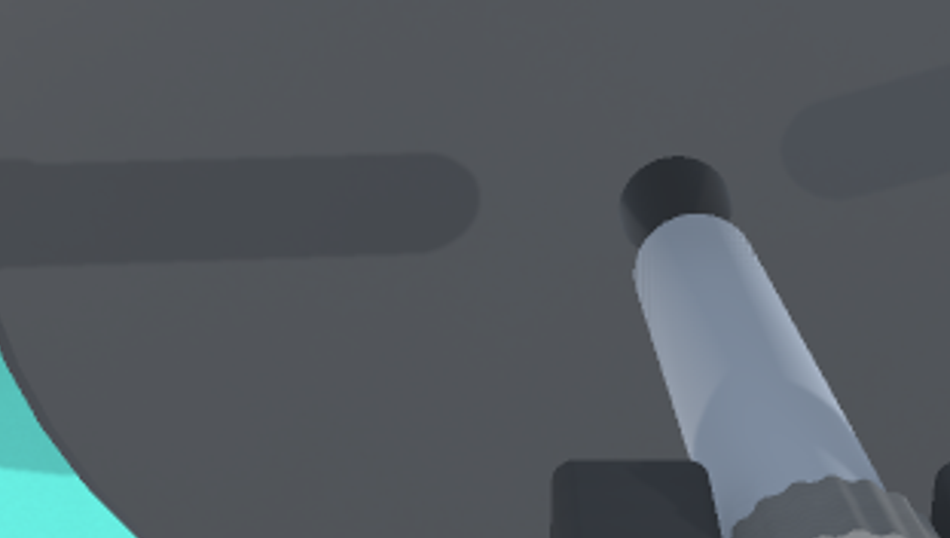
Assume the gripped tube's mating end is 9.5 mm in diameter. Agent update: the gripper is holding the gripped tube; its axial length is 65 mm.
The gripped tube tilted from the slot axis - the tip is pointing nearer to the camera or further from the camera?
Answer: Further

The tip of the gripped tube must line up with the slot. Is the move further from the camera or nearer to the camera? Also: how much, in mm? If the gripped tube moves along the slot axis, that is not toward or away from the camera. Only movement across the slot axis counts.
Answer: Further, 5 mm

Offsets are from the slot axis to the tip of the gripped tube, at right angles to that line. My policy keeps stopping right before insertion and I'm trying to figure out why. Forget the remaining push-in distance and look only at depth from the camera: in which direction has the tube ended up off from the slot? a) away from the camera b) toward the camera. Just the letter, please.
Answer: b

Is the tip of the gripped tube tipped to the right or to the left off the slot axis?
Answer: Left

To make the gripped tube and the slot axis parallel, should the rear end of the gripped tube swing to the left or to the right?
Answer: Left
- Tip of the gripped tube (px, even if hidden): [693, 269]
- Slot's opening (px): [675, 209]
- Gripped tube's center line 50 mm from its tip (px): [803, 523]
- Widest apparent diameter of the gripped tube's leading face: 110 px
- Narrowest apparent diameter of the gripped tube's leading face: 104 px
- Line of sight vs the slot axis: 23.0 degrees
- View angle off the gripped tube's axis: 17.3 degrees
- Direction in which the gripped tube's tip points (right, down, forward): [0.00, -0.25, 0.97]

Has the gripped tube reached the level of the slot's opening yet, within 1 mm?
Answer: No
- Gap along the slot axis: 24 mm
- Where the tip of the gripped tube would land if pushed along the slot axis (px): [664, 161]
